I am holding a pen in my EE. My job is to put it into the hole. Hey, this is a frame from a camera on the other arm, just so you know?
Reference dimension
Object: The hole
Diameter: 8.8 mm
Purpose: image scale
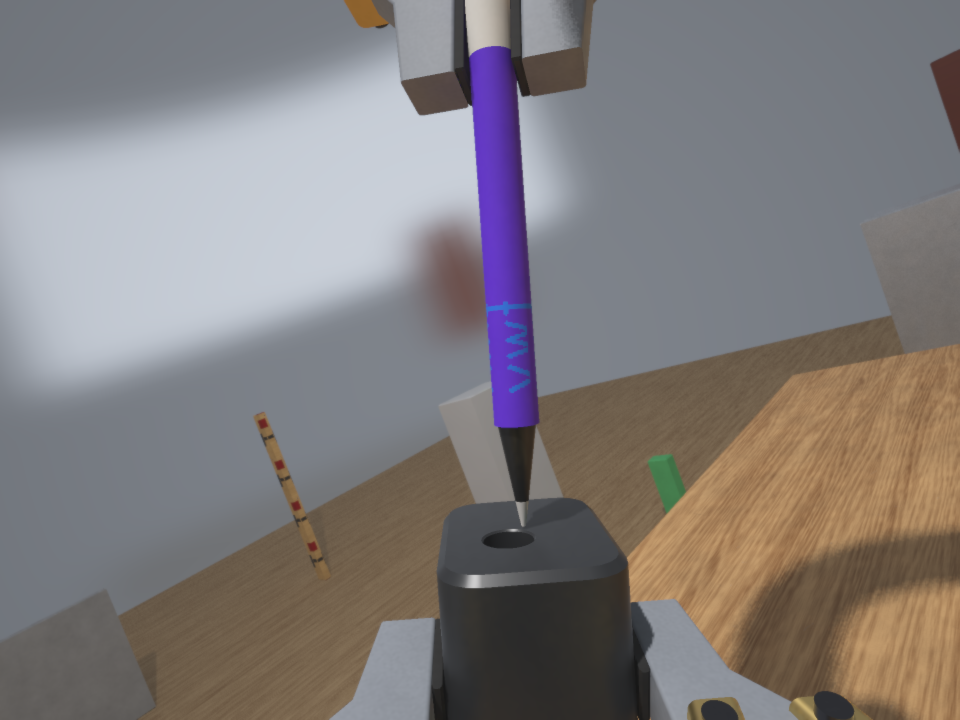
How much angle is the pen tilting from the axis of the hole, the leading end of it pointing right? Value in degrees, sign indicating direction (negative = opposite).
0.0
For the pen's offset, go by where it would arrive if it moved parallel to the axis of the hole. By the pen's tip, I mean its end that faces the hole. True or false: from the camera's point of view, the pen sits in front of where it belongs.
False
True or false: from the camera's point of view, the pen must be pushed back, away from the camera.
False
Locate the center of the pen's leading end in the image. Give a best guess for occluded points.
(523, 525)
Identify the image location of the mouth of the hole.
(508, 538)
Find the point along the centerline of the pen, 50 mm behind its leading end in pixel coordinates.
(504, 244)
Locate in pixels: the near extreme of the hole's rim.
(508, 547)
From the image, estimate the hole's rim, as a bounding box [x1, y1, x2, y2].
[483, 529, 534, 547]
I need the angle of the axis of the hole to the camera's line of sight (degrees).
70.2°
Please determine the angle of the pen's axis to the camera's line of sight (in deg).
71.3°
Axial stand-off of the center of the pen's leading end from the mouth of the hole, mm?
1 mm
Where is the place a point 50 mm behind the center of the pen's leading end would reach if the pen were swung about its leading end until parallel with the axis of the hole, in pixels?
(504, 244)
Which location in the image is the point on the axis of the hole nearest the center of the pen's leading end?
(508, 534)
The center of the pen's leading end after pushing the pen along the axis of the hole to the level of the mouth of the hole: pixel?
(523, 528)
